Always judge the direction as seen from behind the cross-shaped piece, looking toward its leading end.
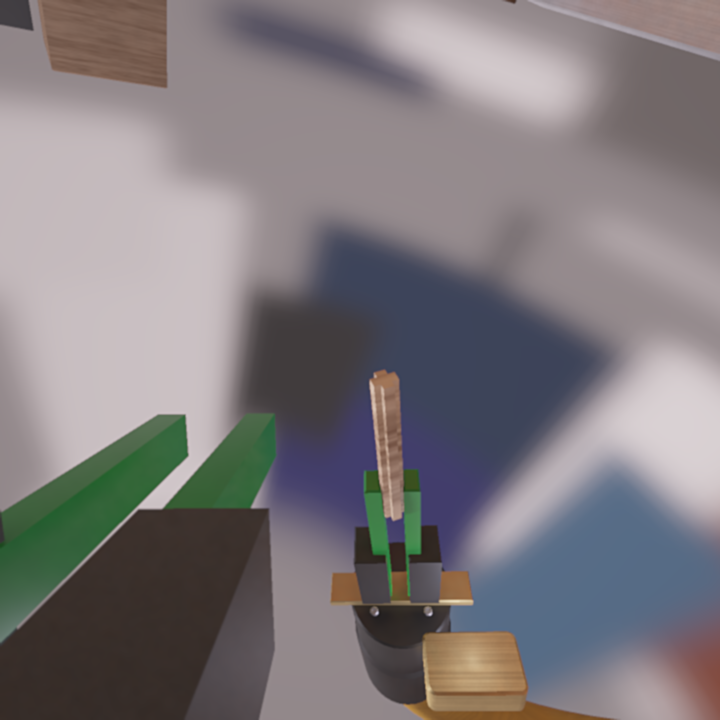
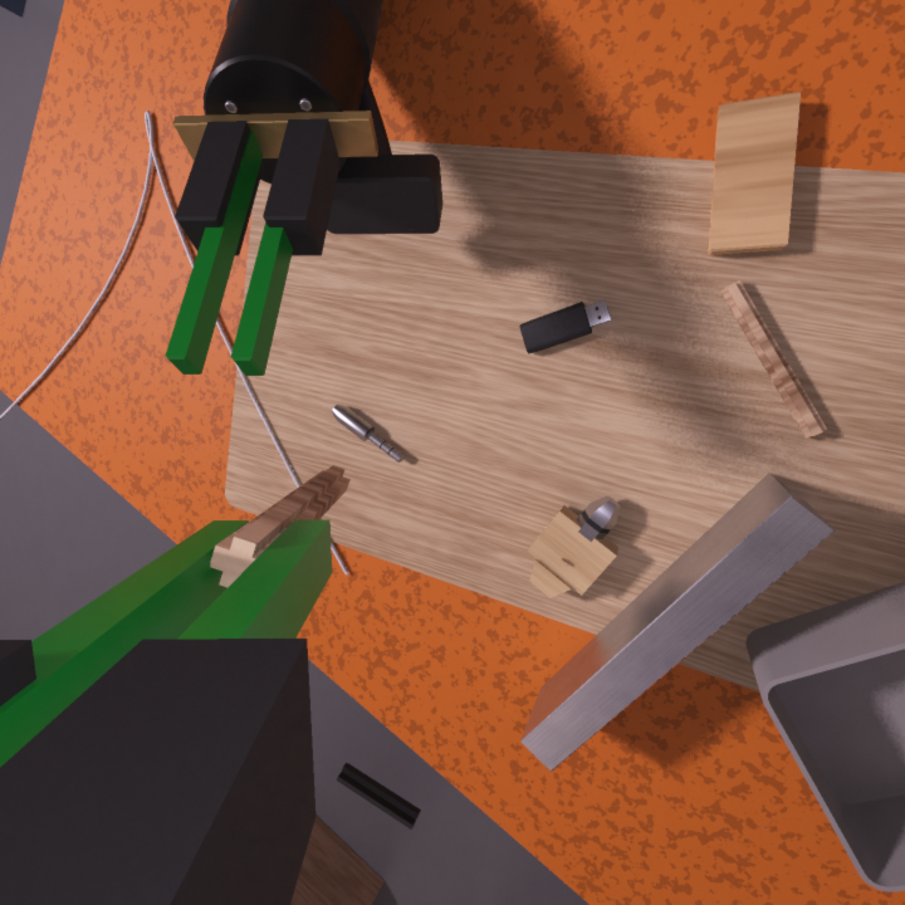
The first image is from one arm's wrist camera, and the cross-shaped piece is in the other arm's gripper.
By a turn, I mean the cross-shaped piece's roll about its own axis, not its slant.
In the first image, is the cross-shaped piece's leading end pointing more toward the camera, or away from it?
Toward

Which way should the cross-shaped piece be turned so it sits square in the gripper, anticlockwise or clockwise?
Anticlockwise
